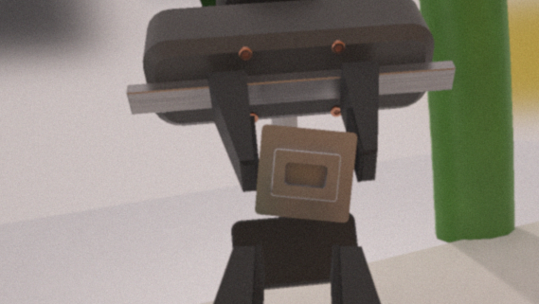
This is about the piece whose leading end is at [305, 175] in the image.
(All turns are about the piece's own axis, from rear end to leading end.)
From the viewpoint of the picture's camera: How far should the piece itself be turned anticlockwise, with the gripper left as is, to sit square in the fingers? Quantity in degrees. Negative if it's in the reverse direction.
10
